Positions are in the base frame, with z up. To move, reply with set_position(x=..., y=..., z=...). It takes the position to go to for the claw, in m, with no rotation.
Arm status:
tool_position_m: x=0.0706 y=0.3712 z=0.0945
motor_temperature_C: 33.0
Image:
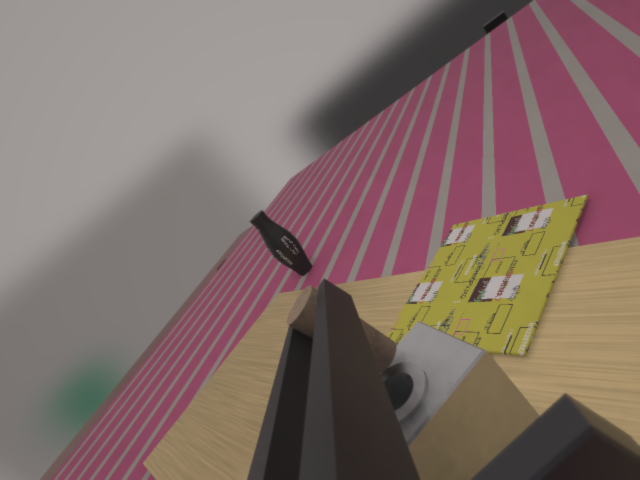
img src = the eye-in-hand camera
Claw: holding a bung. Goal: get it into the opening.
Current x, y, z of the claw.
x=0.0706 y=0.3712 z=0.0945

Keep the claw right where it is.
set_position(x=0.0706, y=0.3712, z=0.0945)

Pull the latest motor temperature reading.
33.0 C

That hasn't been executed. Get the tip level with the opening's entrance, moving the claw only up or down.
set_position(x=0.0706, y=0.3712, z=0.0914)
